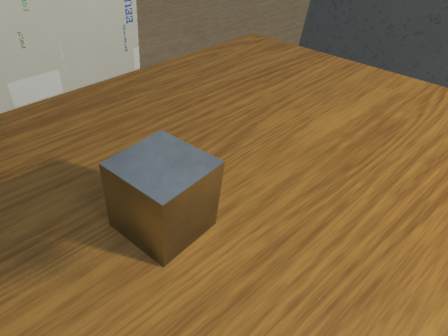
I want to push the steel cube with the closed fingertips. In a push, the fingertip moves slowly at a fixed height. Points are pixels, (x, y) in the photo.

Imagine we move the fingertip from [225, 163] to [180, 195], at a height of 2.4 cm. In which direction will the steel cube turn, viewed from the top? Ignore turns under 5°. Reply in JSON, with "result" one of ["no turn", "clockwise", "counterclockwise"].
{"result": "clockwise"}
